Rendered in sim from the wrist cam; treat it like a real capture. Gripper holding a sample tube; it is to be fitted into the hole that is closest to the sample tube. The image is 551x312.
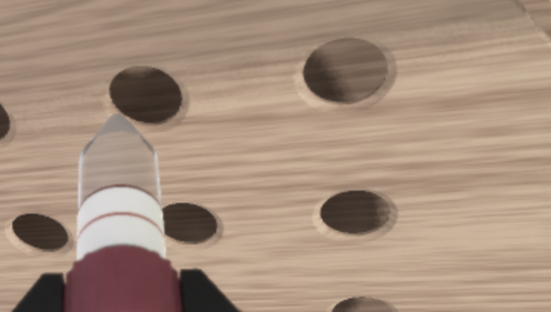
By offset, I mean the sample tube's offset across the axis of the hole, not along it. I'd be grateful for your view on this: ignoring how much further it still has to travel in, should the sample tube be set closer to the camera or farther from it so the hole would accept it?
farther

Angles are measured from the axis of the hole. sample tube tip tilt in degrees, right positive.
-10

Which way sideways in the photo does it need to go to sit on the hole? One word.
right

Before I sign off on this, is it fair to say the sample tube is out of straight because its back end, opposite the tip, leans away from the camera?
No

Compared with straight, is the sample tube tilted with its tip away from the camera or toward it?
It's tilted with its tip away from the camera.
